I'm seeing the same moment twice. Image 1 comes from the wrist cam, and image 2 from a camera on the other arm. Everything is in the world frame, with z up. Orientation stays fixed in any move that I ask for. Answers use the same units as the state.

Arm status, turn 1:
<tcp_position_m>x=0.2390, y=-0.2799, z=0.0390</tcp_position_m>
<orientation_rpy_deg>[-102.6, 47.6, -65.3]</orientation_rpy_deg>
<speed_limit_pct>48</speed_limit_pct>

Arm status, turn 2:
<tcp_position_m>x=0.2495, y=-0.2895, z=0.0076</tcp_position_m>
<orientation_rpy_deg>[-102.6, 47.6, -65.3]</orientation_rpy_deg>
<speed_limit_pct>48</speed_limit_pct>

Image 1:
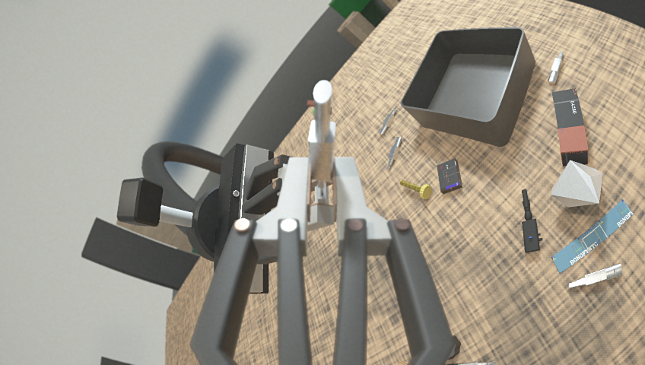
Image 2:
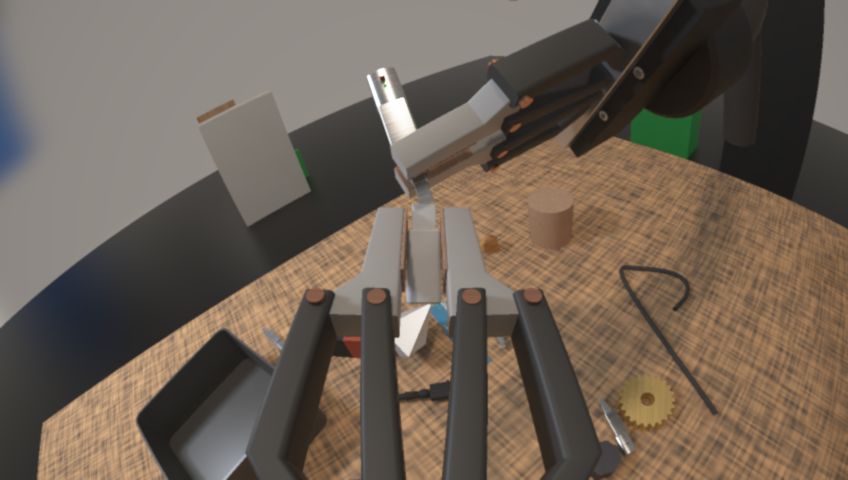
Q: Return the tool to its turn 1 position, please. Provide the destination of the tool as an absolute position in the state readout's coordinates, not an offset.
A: x=0.2390, y=-0.2799, z=0.0390
